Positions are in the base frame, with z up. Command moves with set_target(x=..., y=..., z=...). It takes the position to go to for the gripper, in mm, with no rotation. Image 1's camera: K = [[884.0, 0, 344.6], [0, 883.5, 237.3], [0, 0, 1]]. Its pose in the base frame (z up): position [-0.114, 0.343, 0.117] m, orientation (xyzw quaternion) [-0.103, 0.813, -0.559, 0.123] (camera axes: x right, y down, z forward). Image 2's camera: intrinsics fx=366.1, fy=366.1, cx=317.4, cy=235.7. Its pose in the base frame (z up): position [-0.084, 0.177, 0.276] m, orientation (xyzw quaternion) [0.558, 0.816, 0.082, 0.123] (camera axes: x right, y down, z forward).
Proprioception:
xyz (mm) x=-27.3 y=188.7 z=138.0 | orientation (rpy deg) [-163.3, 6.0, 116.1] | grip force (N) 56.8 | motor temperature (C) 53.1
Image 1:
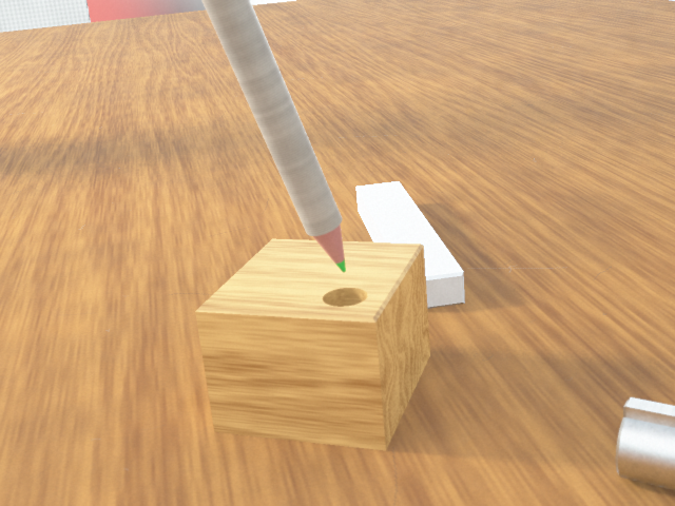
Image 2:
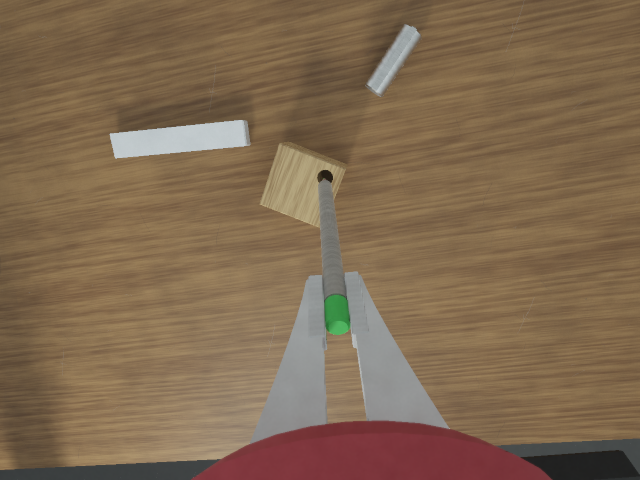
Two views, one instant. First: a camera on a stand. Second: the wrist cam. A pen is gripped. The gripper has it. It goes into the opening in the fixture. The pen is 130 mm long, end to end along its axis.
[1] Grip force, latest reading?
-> 56.8 N
